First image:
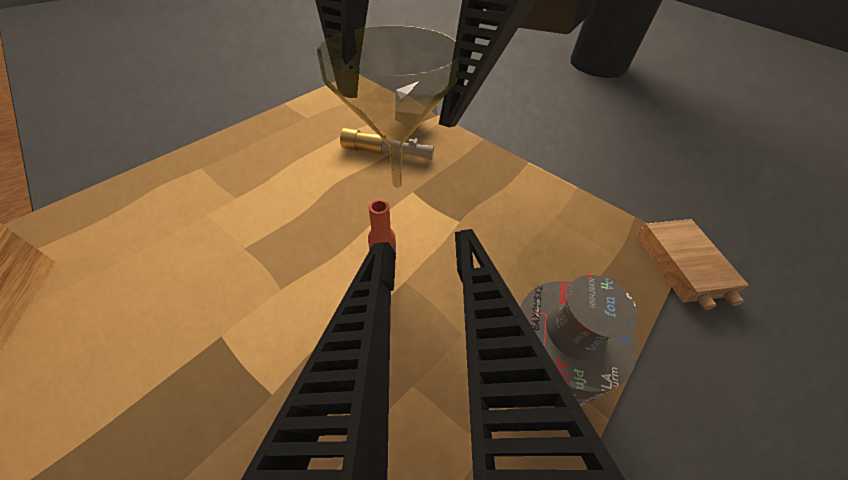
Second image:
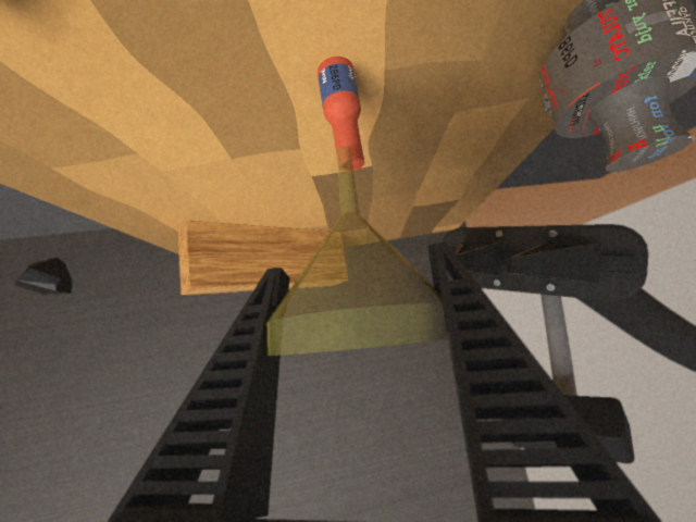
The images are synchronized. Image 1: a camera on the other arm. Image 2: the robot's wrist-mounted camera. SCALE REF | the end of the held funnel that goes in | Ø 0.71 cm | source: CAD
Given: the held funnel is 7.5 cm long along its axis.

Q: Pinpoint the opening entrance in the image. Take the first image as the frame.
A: (379, 206)
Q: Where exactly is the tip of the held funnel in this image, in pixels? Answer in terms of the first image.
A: (397, 184)
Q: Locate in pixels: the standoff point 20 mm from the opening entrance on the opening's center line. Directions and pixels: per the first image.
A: (376, 179)
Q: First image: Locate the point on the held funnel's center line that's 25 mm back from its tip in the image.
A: (395, 148)
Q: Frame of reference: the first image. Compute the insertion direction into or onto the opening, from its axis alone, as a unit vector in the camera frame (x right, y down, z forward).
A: [-0.04, 0.62, 0.78]
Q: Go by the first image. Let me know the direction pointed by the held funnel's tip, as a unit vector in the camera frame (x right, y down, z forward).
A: [-0.02, 0.68, 0.74]
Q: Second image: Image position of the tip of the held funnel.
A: (343, 149)
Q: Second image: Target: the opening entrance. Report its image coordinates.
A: (351, 165)
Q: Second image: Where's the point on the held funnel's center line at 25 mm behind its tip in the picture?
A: (349, 208)
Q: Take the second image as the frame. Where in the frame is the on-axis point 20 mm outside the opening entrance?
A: (359, 206)
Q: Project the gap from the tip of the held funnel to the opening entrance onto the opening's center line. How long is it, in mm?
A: 2.7 mm
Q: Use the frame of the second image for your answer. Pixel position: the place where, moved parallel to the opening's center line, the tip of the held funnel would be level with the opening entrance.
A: (342, 143)
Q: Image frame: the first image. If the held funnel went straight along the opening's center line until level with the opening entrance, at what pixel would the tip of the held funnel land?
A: (397, 188)
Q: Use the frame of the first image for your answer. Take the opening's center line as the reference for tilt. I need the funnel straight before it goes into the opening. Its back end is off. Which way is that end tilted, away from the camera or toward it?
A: Away from the camera.
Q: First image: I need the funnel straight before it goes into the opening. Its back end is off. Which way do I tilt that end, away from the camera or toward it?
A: Toward the camera.
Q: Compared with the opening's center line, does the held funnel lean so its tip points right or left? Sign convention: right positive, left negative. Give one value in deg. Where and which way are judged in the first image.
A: 1
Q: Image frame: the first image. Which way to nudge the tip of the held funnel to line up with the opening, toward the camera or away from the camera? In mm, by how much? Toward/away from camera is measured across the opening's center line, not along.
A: toward, 14.7 mm
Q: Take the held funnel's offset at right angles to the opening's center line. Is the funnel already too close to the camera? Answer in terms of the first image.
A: No
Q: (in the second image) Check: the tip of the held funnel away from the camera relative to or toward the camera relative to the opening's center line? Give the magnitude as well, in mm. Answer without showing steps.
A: toward, 18.5 mm
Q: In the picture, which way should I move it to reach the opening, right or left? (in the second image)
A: right
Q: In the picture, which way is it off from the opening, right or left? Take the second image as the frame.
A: left
